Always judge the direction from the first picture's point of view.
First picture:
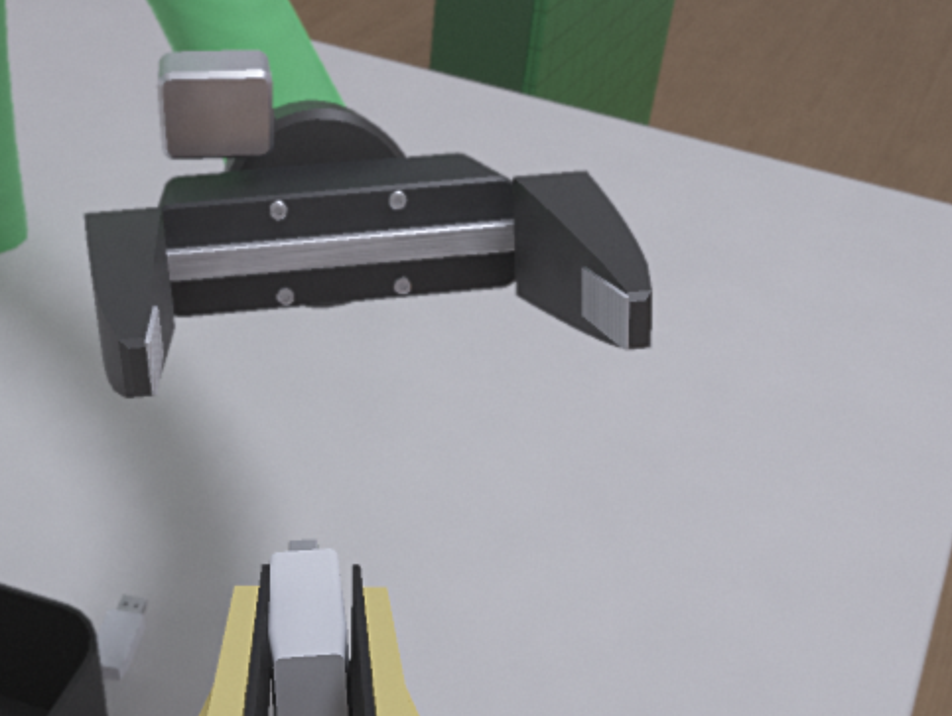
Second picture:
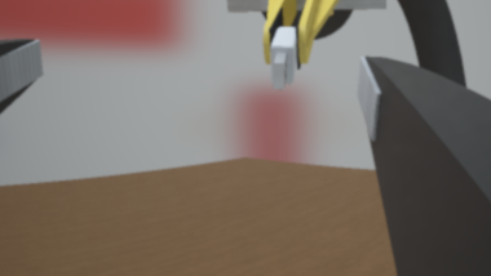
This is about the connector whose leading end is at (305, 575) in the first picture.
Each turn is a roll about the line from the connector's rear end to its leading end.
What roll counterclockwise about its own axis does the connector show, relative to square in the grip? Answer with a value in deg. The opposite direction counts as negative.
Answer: +4
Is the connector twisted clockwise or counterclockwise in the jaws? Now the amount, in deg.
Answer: 4° counterclockwise
